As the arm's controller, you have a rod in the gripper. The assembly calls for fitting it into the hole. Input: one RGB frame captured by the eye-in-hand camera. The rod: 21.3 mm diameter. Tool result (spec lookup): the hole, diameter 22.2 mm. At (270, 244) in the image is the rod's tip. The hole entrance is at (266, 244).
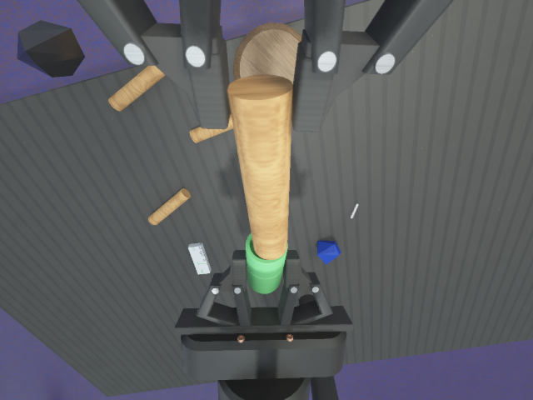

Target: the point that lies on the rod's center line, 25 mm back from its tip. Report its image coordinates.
(268, 219)
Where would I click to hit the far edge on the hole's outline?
(267, 229)
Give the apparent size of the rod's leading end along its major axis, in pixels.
34
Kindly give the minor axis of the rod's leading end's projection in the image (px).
29
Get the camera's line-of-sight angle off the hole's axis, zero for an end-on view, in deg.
30.0
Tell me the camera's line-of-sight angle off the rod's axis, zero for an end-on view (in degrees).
32.0
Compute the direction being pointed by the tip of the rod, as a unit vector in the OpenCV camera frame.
[0.05, 0.68, 0.73]
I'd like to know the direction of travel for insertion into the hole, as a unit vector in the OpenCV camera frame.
[-0.04, 0.66, 0.75]
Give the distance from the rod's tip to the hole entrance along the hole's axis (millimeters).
3.0
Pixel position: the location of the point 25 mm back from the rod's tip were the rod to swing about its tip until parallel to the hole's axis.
(272, 221)
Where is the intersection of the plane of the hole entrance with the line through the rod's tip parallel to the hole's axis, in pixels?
(270, 246)
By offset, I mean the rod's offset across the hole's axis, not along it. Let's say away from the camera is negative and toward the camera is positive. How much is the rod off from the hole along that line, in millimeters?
+1.8 mm
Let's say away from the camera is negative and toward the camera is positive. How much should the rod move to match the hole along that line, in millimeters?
-1.8 mm
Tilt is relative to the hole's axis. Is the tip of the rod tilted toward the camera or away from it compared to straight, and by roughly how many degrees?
Toward the camera, 1.7°
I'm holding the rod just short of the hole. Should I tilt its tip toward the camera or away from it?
Away from the camera.
